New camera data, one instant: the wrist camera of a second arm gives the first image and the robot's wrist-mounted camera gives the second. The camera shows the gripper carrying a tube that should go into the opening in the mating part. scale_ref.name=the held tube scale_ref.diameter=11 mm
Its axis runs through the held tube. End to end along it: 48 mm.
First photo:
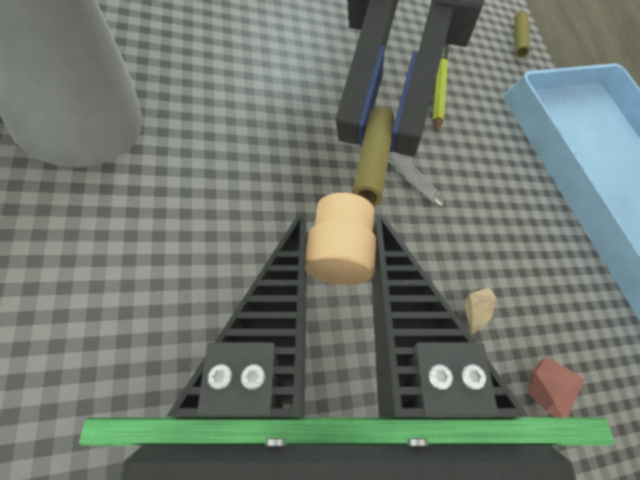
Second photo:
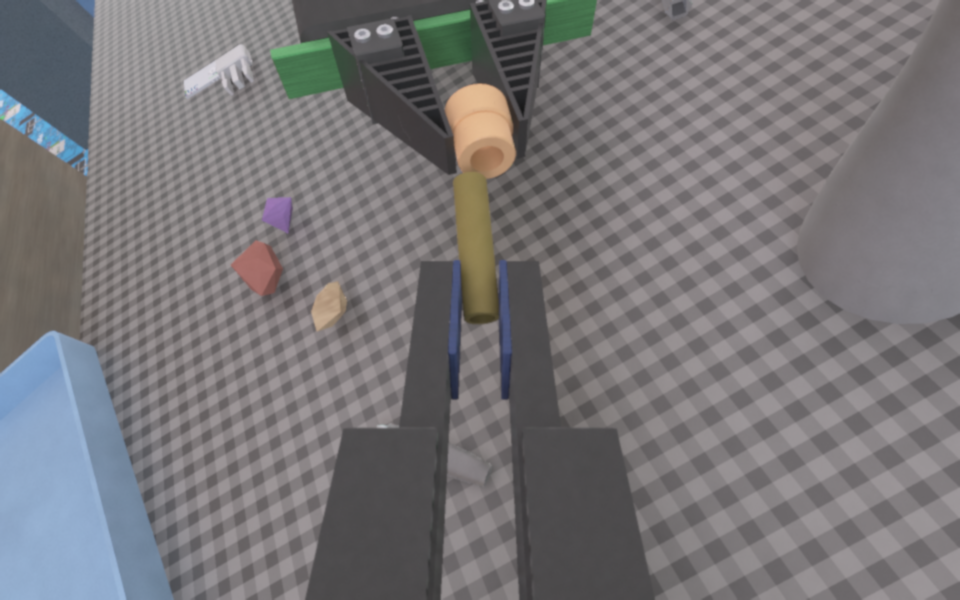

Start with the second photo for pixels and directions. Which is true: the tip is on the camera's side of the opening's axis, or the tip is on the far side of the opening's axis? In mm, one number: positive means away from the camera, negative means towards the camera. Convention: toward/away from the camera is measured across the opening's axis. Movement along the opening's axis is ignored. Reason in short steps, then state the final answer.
The second photo: tip at (469, 181), opening at (487, 159)
The first photo: tip at (366, 197), opening at (345, 208)
Let g be the gap along the axis, d the offset away from the second photo's camera, and s the offset to the right in the second photo
s ≈ -7.1 mm
In the second photo it looks 5.6 mm out along the axis: 0.72 g + 0.69 d + 0.02 s = 5.6
In the first photo it looks 4.8 mm out along the axis: 0.84 g - 0.53 d + 0.07 s = 4.8
Solving: g = 7.0 mm, d = 1.1 mm
Answer: 1.1
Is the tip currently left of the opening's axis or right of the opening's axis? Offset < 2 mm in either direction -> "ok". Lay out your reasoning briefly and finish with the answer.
Tip at (469, 181), opening at (487, 159)
Gap along the axis ≈ 6.9 mm
Pushed straight in, it lands at (466, 166)
Its miss has a component of 21.5 px left
Scale that way ≈ 3.01 px/mm
Offset = 21.5 / 3.01 = 7.1 mm
Answer: Left
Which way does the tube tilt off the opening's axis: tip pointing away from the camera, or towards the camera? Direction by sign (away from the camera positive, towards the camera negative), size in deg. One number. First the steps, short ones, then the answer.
Tip at (469, 181)
30 mm back along its center line: (477, 264)
If it were straight, that would be at (485, 256)
The difference has a component of 7.6 px away from the camera
At about 1.83 px/mm, that's 7.6 / 1.83 = 4.2 mm
Its rear end leans asin(4.2 / 30) = 8° that way, so its tip points towards the camera
Answer: -8
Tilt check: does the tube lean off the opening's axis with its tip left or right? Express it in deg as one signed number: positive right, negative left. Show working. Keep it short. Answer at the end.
Tip at (469, 181)
30 mm back along its center line: (477, 264)
If it were straight, that would be at (485, 256)
The difference has a component of 10.0 px left
At about 3.3 px/mm, that's 10.0 / 3.3 = 3.0 mm
Its rear end leans asin(3.0 / 30) = 6° that way, so its tip points right
Answer: 6
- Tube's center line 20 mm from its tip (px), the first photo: (373, 160)
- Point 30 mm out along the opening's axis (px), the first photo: (353, 142)
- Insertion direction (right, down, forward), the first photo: [-0.13, 0.87, -0.47]
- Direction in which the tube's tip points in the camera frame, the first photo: [-0.21, 0.78, -0.59]
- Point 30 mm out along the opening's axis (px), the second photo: (503, 230)
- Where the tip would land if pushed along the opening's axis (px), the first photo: (365, 213)
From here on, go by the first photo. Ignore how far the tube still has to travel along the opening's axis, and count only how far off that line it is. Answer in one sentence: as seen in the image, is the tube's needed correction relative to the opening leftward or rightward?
Its needed correction is leftward.
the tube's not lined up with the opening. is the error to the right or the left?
to the right
